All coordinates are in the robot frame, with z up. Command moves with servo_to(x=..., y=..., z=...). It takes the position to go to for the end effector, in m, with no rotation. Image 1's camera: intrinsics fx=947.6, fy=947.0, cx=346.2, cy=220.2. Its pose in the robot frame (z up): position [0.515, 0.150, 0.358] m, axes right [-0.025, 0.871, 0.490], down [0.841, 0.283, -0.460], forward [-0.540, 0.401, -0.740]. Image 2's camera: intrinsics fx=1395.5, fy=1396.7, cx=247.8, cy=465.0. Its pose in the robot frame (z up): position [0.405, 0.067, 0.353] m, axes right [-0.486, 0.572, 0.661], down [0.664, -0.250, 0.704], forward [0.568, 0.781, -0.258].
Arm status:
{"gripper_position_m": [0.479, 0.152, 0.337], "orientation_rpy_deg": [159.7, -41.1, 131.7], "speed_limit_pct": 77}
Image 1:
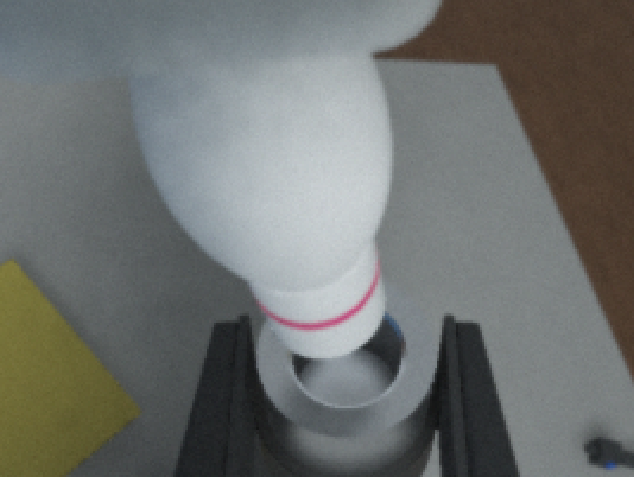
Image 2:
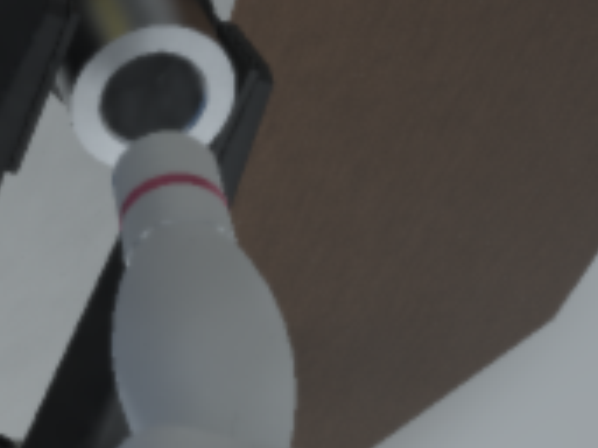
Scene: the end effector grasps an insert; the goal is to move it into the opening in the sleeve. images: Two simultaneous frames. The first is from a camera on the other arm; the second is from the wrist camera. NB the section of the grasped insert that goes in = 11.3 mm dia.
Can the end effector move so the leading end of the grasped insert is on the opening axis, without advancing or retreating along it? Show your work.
Now at [0.479, 0.152, 0.337]
Move by [-0.001, 0.002, 0.001]
x: 0.479 - 0.001 = 0.478
y: 0.152 + 0.002 = 0.154
z: 0.337 + 0.001 = 0.338
Answer: servo_to(x=0.478, y=0.154, z=0.338)
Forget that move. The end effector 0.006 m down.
servo_to(x=0.479, y=0.152, z=0.331)
